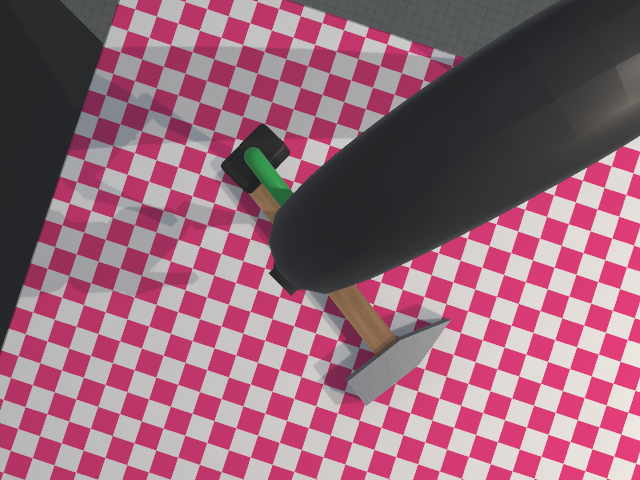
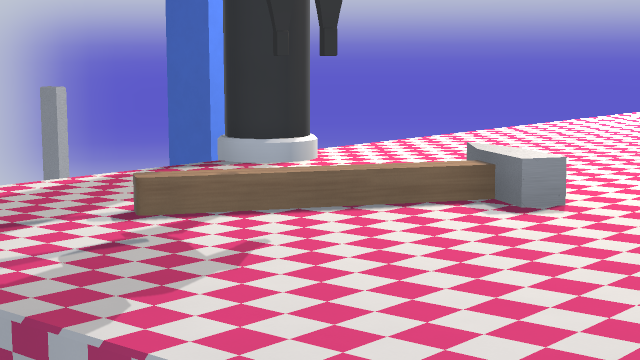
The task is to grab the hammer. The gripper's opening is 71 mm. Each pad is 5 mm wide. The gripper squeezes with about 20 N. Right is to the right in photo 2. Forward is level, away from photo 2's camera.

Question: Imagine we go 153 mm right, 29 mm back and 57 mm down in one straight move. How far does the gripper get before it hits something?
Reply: All the way
